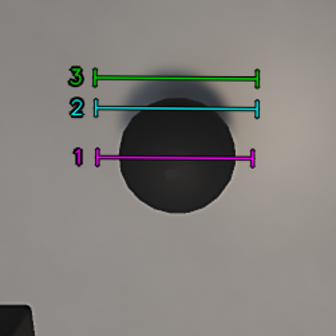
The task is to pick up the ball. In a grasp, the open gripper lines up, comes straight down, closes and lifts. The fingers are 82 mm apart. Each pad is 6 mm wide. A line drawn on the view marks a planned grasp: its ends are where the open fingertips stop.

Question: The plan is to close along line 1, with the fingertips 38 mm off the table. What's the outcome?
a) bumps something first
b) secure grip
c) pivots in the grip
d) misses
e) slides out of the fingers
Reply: b
